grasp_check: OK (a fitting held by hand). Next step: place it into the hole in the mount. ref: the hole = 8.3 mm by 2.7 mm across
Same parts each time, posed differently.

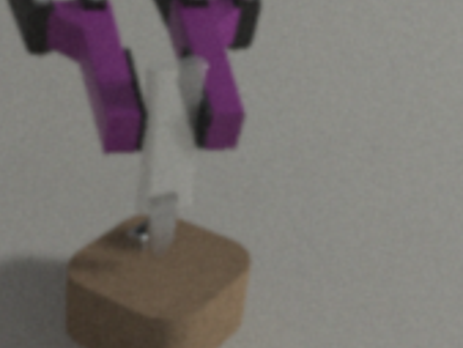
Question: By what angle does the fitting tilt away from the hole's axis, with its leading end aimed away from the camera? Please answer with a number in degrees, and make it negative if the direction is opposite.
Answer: 0

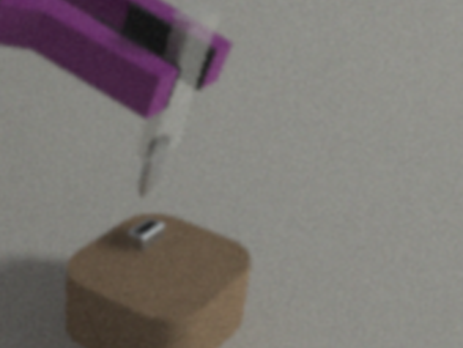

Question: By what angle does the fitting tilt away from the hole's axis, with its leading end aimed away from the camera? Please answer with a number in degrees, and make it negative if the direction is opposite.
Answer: 4

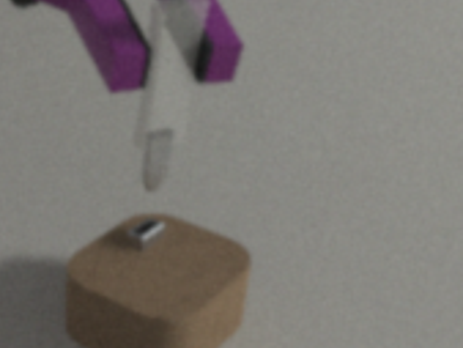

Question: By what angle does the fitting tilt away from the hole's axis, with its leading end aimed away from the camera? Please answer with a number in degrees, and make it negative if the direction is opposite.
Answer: 0

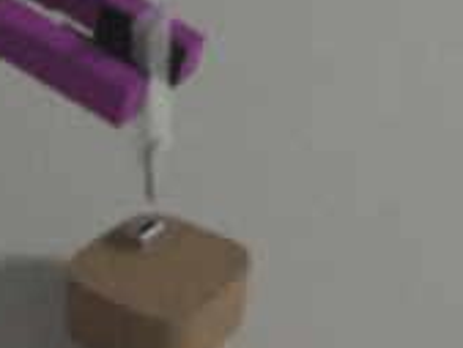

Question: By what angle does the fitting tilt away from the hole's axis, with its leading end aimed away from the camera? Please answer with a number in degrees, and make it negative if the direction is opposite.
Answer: 7

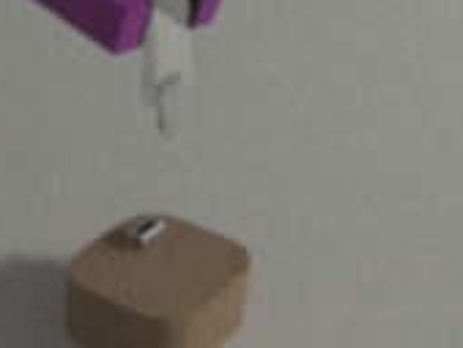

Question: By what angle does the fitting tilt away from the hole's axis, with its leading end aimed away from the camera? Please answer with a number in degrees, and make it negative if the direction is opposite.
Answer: 13

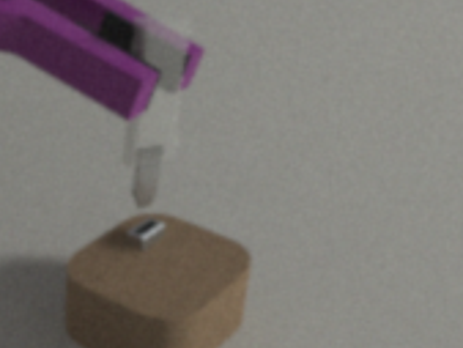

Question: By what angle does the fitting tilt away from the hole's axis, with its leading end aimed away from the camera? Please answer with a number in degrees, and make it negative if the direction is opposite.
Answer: -2

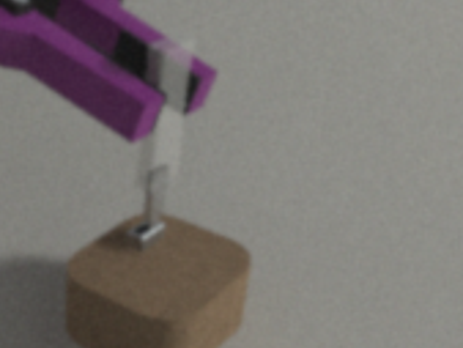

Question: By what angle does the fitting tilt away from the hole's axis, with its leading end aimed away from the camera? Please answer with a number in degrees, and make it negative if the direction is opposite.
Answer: -1

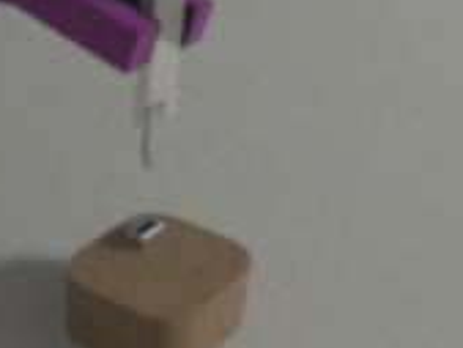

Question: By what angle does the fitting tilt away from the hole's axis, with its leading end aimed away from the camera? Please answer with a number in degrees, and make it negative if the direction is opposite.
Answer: 0
